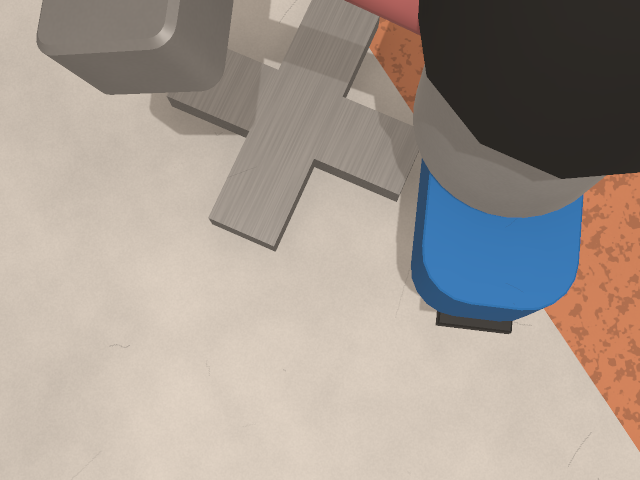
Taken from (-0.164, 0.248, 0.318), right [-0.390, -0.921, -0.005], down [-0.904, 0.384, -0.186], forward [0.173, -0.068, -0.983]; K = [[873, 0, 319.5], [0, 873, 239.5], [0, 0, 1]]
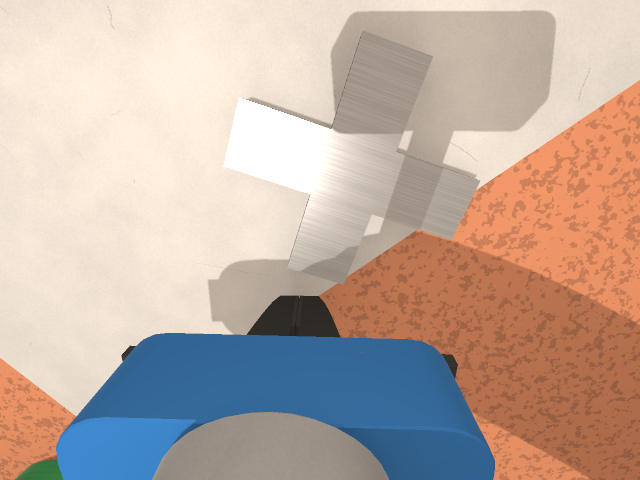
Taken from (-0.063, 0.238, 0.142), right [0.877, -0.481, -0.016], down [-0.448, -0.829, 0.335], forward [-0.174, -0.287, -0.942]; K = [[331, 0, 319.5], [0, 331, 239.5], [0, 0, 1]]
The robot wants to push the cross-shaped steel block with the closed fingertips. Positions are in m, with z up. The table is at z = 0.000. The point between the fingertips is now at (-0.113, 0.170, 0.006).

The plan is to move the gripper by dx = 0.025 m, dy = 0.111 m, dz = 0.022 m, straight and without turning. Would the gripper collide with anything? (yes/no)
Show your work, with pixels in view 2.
Path of the gripper's tip: (299, 310) to (180, 30)
Height above the table: 0.006 m to 0.028 m
After 0.015 m, a finger hits the cross-shaped steel block at (310, 273).
Answer: yes

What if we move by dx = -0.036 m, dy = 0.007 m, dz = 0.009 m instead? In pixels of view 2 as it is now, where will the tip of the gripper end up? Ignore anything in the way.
(222, 341)

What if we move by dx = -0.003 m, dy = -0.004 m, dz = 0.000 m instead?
(298, 319)

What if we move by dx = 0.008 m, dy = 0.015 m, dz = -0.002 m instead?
(299, 276)
